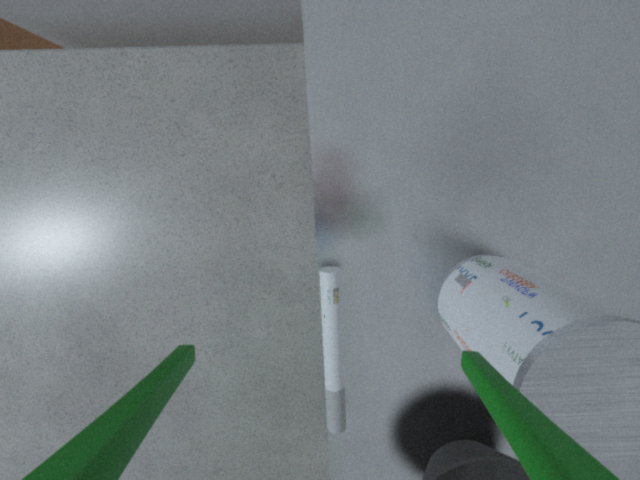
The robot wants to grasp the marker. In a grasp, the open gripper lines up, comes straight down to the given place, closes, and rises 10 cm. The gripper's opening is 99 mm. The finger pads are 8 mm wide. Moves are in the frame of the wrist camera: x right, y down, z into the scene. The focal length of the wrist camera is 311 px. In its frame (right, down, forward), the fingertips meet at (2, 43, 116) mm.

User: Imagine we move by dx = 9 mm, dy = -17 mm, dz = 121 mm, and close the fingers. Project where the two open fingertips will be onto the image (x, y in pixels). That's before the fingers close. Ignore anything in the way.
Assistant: (269, 272) and (399, 274)

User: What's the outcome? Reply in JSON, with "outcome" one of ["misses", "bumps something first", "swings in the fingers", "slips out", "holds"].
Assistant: {"outcome": "holds"}
